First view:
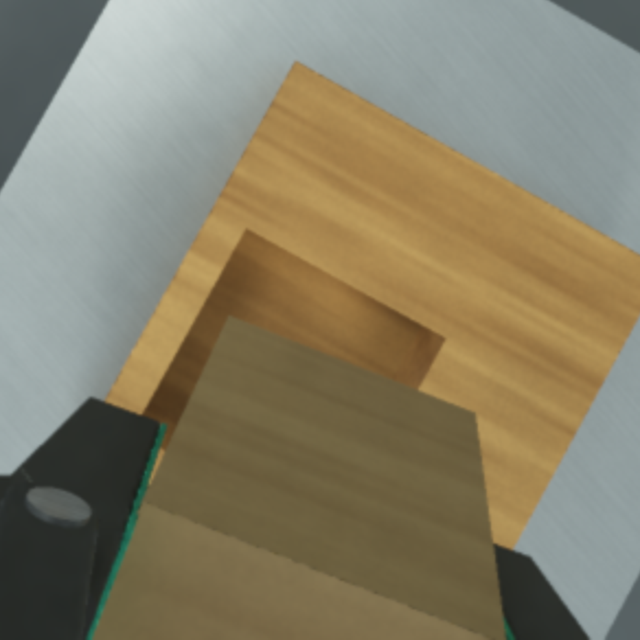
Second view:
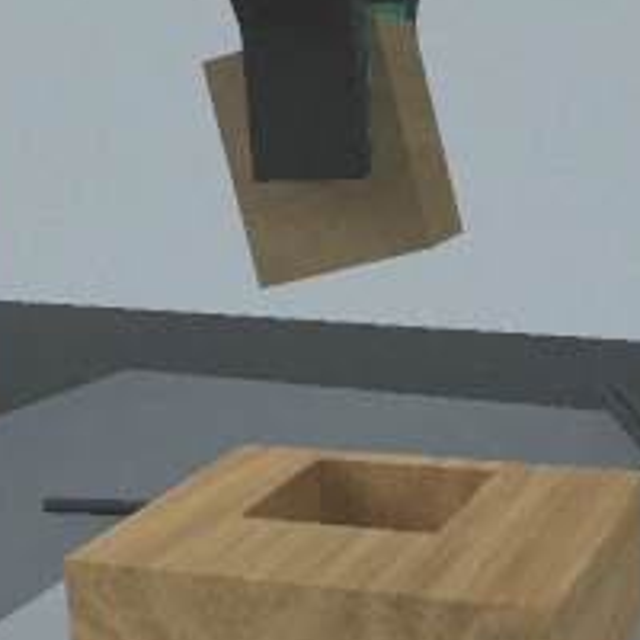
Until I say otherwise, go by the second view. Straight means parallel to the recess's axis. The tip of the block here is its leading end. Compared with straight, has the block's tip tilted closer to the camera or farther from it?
Closer to the camera.
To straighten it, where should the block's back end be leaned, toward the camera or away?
It should be leaned toward the camera.
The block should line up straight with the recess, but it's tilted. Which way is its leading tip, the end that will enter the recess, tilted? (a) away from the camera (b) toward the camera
b
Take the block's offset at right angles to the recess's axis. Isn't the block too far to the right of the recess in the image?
Yes
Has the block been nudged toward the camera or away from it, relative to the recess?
Toward it
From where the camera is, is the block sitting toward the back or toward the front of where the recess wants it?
front
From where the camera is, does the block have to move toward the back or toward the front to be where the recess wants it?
back
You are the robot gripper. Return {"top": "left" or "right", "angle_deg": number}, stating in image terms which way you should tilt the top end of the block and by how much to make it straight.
{"top": "right", "angle_deg": 11.4}
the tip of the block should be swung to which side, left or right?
left
